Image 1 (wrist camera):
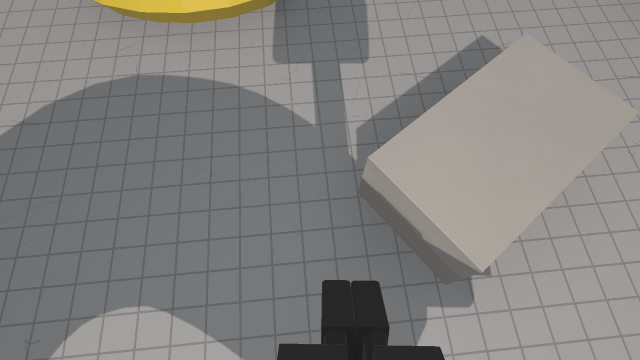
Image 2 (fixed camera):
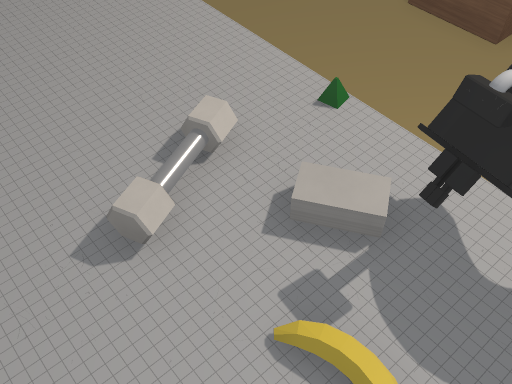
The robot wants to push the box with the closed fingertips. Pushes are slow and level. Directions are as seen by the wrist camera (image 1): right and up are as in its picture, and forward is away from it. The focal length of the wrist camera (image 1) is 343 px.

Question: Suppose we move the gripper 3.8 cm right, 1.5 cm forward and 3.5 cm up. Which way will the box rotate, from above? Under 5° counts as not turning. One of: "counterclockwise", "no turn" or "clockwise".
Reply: no turn

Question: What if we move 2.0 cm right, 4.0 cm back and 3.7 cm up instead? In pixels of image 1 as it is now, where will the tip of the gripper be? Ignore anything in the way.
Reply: (459, 197)

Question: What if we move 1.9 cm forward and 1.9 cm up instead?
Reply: (345, 235)

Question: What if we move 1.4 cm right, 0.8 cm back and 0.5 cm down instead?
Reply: (397, 330)

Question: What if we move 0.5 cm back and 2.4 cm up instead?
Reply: (350, 232)
